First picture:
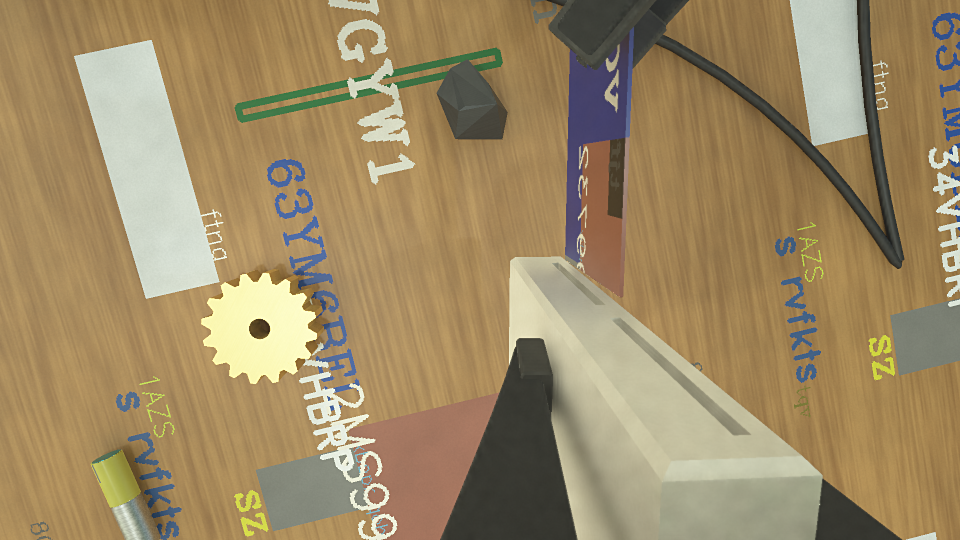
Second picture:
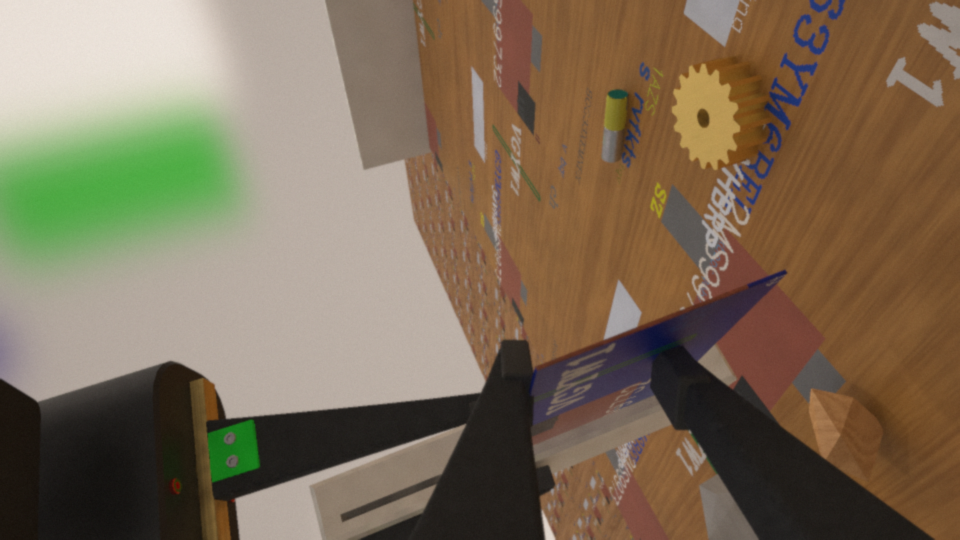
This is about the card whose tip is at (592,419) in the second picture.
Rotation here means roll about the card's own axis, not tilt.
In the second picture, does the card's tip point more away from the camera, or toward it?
Away
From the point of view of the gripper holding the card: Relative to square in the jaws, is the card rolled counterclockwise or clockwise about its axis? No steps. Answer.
Counterclockwise
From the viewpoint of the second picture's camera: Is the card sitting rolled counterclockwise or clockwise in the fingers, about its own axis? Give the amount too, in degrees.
22.3° counterclockwise
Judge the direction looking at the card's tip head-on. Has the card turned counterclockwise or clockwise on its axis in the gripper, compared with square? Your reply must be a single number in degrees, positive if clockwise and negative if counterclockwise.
22.3
